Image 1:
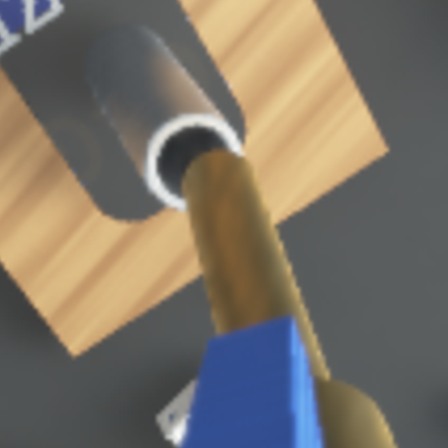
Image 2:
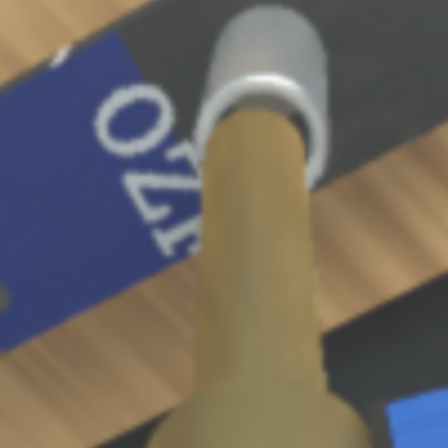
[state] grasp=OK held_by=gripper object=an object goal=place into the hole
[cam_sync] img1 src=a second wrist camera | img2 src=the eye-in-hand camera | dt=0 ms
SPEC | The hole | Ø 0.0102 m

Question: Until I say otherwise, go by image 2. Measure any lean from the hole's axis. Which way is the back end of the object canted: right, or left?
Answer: It's canted right.

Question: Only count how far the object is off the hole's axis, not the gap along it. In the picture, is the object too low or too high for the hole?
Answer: It's too high in the picture.

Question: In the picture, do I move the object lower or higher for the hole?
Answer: Move it lower in the picture.

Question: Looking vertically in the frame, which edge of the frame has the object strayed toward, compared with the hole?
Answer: The top edge

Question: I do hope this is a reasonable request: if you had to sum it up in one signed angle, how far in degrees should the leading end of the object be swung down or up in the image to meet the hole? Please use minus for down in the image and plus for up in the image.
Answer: -8°

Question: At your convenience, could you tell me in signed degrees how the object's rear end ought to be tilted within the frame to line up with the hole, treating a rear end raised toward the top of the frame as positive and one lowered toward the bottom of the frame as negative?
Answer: +8°

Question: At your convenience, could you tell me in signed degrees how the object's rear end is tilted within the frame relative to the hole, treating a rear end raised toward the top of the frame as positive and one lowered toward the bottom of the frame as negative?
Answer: -8°
